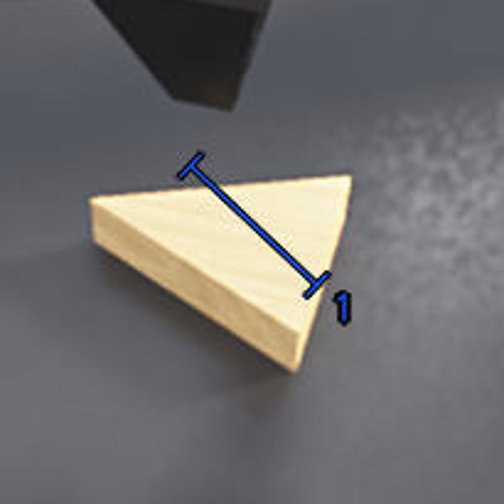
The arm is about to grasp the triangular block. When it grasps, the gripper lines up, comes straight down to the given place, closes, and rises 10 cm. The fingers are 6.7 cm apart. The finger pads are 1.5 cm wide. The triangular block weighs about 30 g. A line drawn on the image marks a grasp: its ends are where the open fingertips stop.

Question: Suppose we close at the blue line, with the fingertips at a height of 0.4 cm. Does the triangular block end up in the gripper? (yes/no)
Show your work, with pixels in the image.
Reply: Open fingertips: (190, 165) and (316, 284)
Way in: a finger hits the triangular block at (304, 263).
Answer: no
